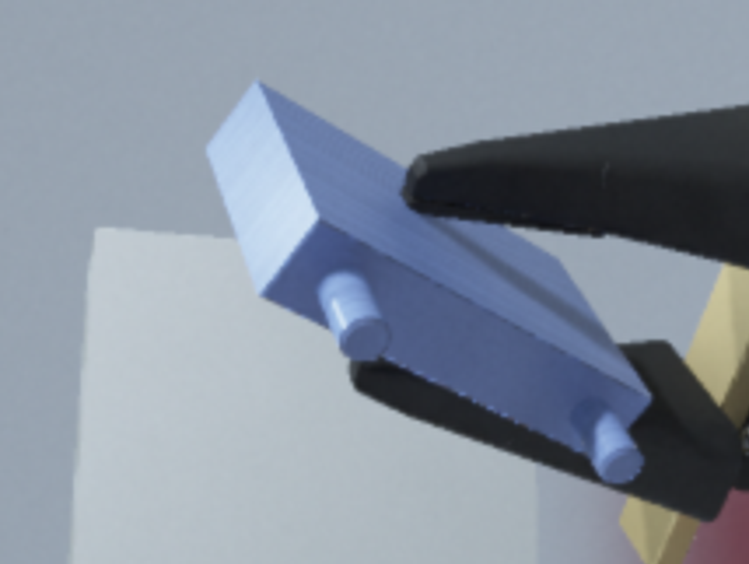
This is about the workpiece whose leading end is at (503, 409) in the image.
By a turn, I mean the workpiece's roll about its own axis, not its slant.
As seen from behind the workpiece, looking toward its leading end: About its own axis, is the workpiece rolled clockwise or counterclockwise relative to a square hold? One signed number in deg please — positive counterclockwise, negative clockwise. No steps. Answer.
+21

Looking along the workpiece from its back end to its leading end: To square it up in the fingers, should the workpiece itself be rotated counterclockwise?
no

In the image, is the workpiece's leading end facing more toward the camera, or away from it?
toward
